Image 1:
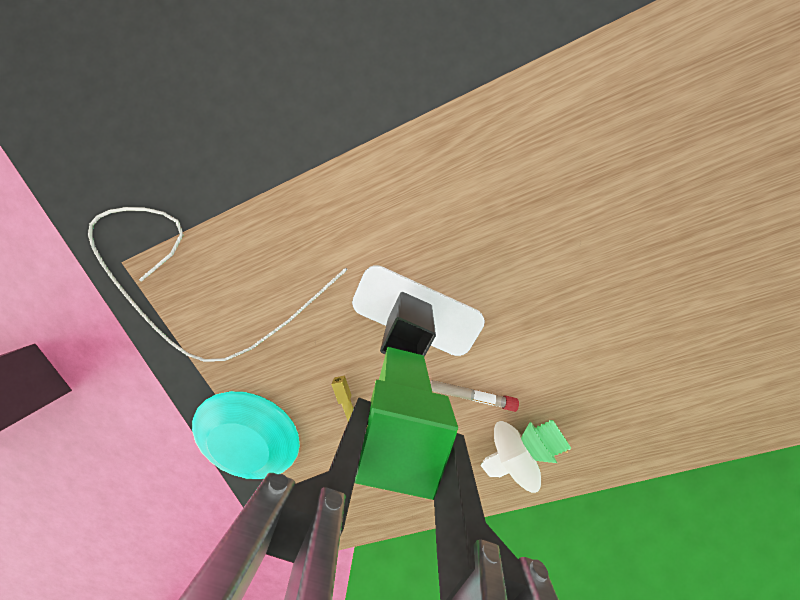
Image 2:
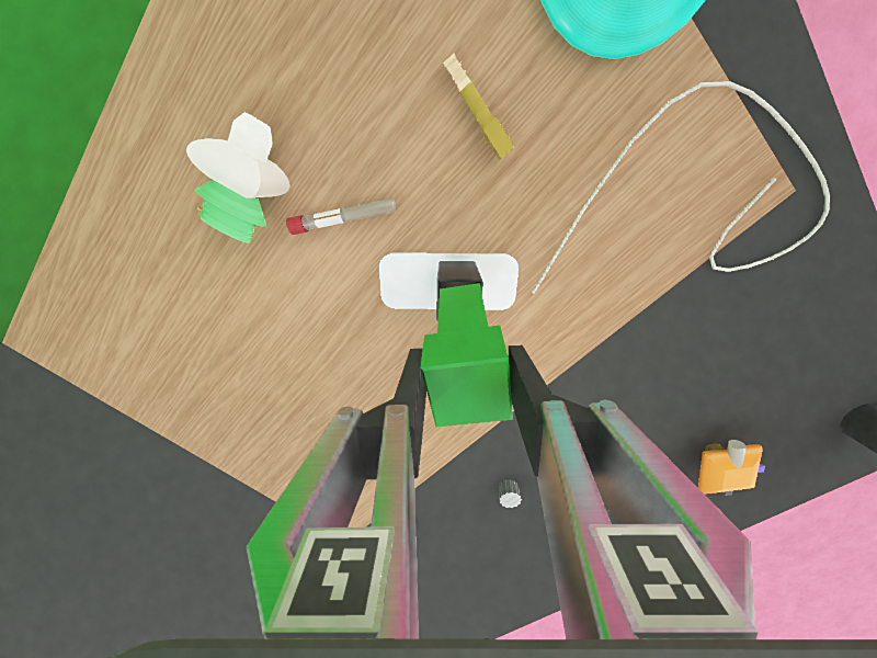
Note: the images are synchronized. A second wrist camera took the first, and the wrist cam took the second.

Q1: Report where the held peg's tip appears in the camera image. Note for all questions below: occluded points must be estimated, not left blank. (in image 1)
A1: (401, 367)
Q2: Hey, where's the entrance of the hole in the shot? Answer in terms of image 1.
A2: (407, 343)
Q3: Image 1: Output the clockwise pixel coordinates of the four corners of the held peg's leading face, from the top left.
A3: (389, 348), (421, 356), (412, 386), (380, 378)
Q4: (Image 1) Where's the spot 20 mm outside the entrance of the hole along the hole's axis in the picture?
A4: (406, 357)
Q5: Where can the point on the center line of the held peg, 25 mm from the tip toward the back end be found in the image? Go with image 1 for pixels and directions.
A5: (401, 386)
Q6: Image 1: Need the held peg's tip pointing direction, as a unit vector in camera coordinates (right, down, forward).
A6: [-0.01, -0.20, 0.98]
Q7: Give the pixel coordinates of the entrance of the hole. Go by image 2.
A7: (459, 301)
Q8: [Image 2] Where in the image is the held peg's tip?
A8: (462, 303)
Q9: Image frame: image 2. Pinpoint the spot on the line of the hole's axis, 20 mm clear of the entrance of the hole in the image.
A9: (460, 312)
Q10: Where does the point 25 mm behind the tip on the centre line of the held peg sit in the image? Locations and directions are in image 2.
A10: (464, 324)
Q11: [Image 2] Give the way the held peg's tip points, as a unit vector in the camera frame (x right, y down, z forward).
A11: [0.03, -0.53, 0.85]
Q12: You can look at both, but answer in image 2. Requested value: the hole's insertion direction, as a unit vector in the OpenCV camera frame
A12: [0.02, -0.40, 0.92]
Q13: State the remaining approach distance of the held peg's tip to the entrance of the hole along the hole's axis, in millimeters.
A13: 22 mm
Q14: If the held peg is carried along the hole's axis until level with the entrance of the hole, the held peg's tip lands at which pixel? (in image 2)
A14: (460, 291)
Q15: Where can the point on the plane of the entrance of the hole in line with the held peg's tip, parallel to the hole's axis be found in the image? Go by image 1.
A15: (402, 350)
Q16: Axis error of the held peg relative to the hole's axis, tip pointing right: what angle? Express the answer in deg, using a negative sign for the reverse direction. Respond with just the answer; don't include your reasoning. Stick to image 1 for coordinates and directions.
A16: -3
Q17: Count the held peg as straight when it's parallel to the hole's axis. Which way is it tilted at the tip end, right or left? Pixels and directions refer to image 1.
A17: left
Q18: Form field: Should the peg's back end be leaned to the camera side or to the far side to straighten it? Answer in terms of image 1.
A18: The back end should be leaned 8° to the far side.
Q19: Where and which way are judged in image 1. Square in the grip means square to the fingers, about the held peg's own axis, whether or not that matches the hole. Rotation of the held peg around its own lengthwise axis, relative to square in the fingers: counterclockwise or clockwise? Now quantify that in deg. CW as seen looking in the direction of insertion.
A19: 7° counterclockwise
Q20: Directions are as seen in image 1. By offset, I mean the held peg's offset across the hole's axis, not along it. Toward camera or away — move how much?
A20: 6 mm toward the camera.
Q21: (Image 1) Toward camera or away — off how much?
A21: 6 mm away from the camera.
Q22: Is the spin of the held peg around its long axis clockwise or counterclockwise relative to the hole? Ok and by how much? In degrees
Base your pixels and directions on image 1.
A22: 10° counterclockwise
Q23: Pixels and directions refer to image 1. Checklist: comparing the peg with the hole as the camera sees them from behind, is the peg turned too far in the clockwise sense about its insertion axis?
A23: No
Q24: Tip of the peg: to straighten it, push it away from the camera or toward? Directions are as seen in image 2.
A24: Away
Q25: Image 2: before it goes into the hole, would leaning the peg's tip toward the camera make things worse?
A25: yes
